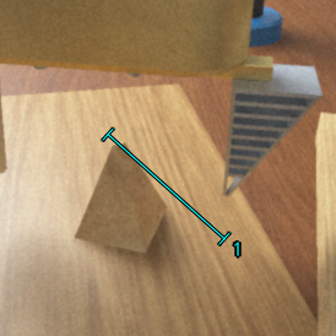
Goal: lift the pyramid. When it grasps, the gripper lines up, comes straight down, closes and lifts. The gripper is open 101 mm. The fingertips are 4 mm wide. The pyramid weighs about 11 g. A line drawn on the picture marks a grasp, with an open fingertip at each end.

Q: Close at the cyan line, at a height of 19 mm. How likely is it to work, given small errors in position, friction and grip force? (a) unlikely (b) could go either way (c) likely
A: a
